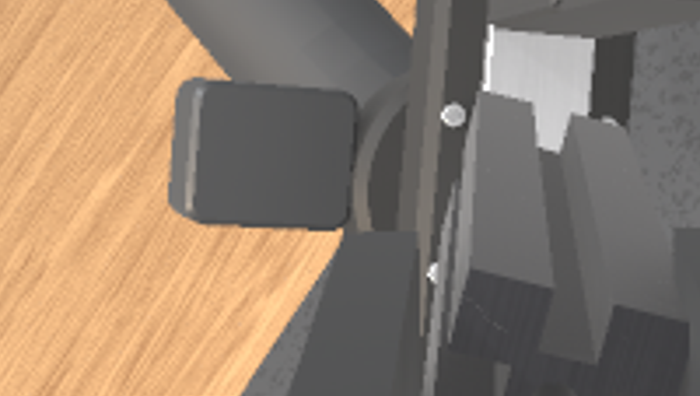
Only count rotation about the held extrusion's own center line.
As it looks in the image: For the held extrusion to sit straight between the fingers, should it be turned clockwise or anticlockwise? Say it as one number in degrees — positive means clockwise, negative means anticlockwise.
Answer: -15
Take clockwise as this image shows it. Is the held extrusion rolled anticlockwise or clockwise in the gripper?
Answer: Clockwise
